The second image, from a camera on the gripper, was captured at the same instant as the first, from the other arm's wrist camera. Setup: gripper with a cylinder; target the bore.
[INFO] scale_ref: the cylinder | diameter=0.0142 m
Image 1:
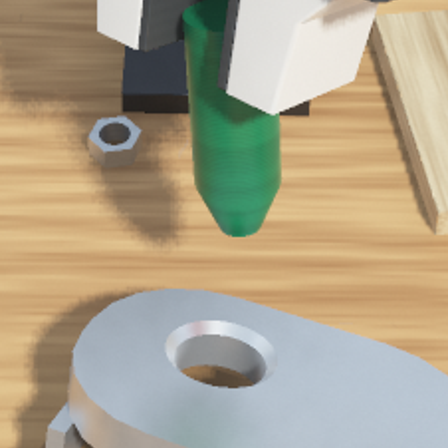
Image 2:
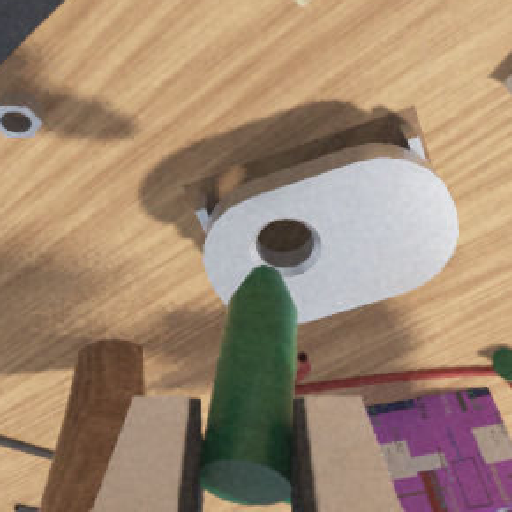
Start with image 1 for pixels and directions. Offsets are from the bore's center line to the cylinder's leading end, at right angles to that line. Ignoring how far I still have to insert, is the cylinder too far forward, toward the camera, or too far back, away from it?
It's too far back.

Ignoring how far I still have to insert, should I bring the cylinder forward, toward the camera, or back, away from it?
I should bring it forward.

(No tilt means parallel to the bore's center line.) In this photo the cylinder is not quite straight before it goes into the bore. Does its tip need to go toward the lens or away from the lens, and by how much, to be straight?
Toward the lens, 4°

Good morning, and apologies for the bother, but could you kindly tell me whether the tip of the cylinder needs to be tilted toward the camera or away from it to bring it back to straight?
Toward

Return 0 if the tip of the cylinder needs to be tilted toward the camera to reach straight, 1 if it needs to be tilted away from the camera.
0

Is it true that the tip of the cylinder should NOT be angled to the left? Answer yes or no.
no
